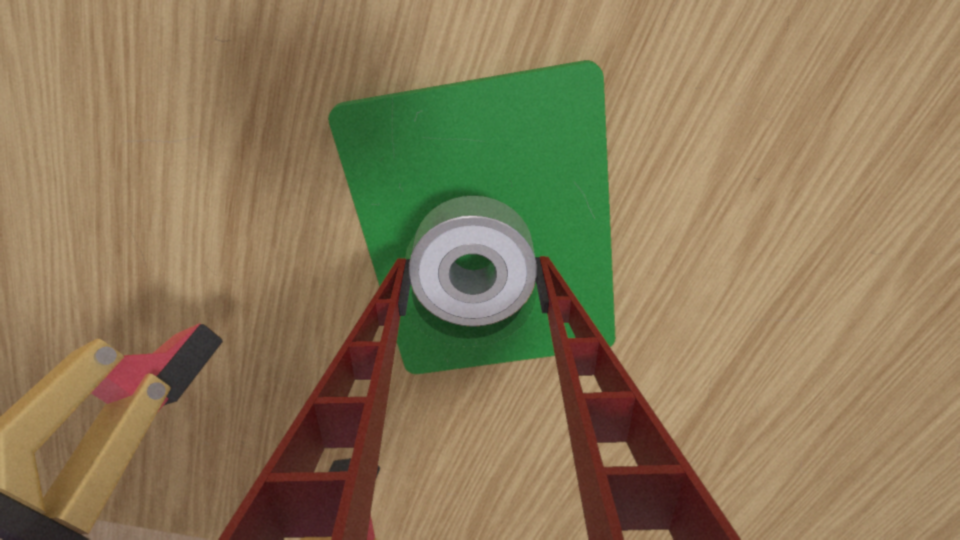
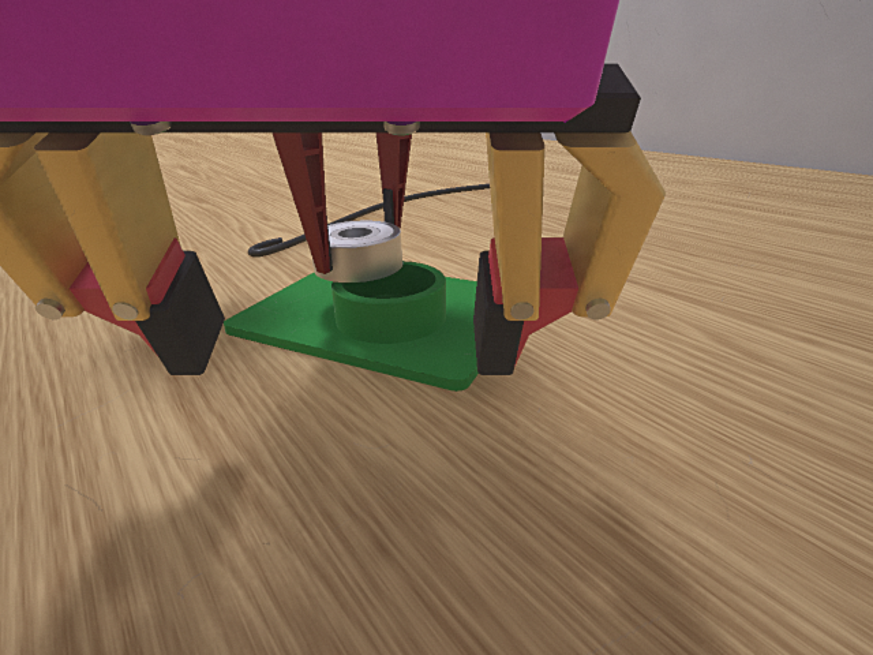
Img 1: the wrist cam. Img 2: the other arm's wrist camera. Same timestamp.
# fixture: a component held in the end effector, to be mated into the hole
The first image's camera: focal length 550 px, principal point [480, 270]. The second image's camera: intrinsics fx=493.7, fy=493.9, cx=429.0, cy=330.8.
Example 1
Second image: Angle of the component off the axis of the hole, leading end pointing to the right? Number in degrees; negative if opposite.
1
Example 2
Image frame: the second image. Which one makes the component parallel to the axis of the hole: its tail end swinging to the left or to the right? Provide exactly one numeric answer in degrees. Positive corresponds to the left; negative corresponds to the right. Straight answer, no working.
-1
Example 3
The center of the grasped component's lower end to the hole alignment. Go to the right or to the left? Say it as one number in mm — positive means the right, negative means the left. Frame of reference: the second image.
11
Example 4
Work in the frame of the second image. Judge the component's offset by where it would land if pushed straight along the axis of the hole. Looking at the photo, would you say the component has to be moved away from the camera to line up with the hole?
No
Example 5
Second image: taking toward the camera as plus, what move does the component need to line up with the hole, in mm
+12 mm
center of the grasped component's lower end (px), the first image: [473, 250]
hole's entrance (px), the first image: [468, 293]
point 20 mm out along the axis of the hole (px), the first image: [468, 332]
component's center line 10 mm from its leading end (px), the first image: [473, 267]
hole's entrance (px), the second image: [388, 279]
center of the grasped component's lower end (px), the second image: [358, 265]
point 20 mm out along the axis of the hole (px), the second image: [385, 228]
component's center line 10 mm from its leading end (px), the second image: [356, 241]
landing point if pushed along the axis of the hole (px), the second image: [359, 270]
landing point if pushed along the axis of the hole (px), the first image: [473, 247]
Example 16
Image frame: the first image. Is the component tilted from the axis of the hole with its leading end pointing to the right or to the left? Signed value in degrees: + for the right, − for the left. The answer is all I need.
1
